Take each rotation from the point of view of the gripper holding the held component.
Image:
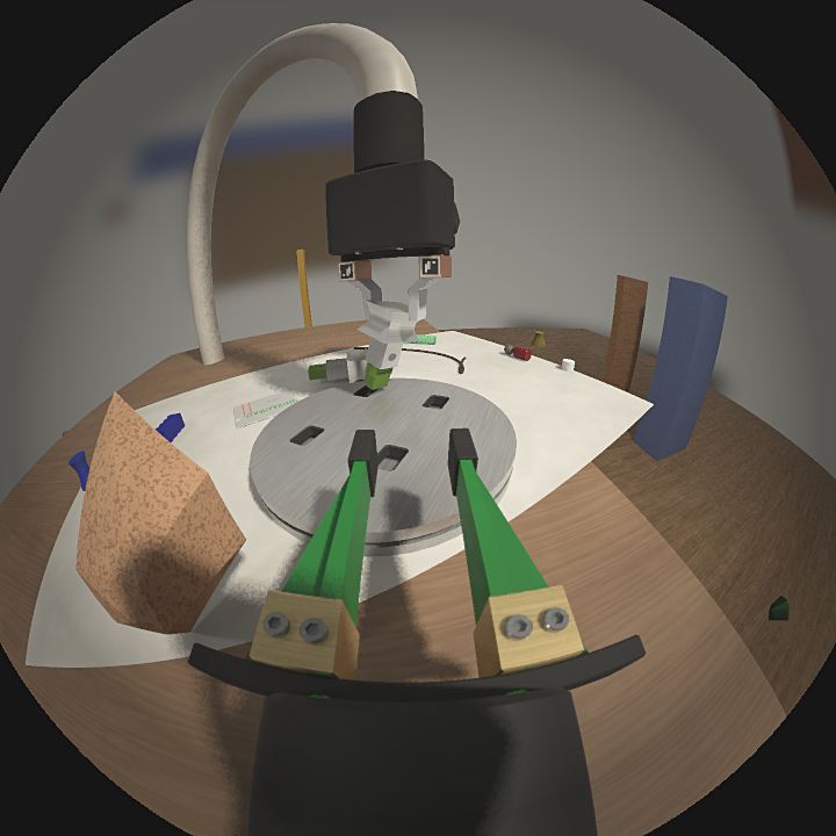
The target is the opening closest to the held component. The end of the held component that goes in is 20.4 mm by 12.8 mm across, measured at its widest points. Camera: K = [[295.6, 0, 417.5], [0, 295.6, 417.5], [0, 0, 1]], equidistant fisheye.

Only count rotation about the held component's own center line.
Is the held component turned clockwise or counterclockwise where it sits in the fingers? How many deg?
Clockwise, 14°

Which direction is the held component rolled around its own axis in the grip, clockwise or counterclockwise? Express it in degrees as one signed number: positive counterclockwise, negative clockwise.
-14
